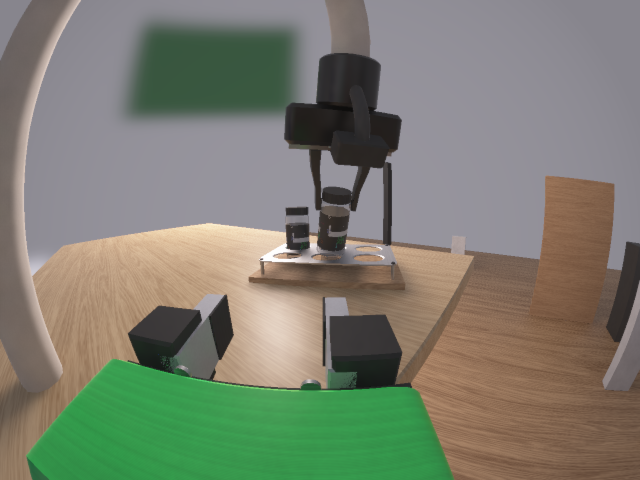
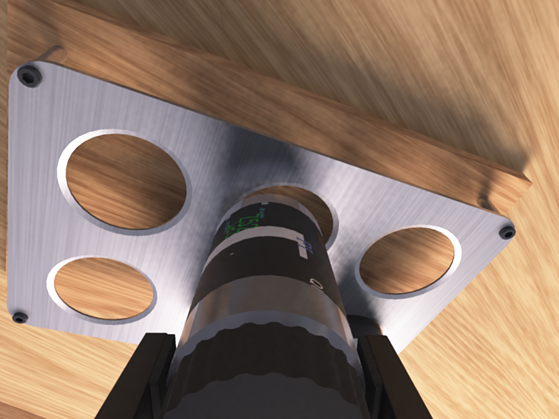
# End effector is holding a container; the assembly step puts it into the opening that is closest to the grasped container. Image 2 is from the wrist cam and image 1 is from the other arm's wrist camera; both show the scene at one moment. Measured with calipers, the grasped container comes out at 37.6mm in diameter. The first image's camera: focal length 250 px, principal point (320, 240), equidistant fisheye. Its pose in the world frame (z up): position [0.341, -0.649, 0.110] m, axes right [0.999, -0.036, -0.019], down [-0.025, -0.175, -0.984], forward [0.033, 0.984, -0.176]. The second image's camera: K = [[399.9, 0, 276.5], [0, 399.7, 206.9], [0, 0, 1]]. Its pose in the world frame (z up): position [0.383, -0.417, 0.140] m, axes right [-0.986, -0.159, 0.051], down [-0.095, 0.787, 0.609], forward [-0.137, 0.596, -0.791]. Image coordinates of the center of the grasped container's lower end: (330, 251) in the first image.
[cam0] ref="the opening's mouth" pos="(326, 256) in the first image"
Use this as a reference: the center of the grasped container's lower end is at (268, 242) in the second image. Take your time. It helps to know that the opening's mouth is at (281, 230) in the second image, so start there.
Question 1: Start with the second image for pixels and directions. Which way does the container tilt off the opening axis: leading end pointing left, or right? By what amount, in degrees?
Right, 1°
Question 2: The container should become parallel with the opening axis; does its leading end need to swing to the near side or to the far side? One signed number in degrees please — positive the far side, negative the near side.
-19
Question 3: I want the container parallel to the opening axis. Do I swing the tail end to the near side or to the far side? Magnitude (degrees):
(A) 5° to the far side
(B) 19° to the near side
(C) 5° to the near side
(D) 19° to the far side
D
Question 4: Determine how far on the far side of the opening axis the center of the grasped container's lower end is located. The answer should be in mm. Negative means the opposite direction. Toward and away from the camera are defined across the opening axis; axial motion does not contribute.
-1.0
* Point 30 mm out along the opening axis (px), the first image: (326, 234)
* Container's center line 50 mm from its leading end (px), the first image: (334, 216)
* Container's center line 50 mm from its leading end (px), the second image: (267, 329)
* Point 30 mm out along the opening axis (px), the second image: (286, 293)
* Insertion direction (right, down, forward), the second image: [-0.05, -0.61, 0.79]
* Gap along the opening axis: 7.4 mm
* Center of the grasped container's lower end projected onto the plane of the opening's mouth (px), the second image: (268, 229)
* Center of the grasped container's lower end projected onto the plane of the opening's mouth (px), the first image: (330, 256)
